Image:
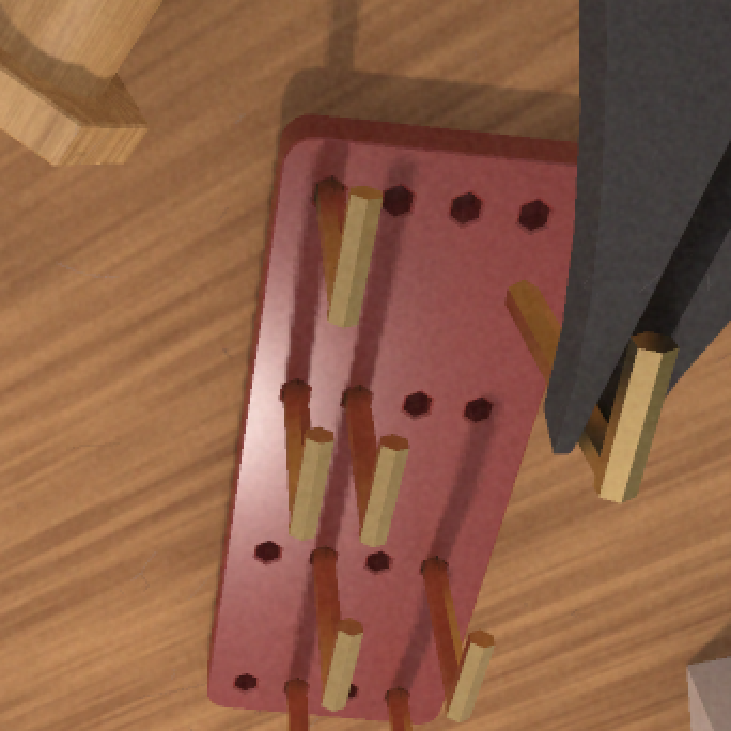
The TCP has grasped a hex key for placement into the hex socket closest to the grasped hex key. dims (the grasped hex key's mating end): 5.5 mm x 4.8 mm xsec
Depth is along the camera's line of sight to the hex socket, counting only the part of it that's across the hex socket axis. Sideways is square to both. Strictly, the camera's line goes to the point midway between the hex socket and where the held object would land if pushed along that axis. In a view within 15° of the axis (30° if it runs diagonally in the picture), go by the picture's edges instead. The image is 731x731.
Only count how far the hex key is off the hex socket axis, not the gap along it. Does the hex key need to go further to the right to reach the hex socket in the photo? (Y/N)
N
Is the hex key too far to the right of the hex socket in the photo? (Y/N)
Y
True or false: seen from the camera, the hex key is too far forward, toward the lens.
True
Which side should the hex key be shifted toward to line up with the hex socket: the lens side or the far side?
the far side
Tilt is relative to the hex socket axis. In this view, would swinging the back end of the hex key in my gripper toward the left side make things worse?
No
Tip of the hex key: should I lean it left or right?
Right.
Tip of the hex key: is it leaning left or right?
Left.
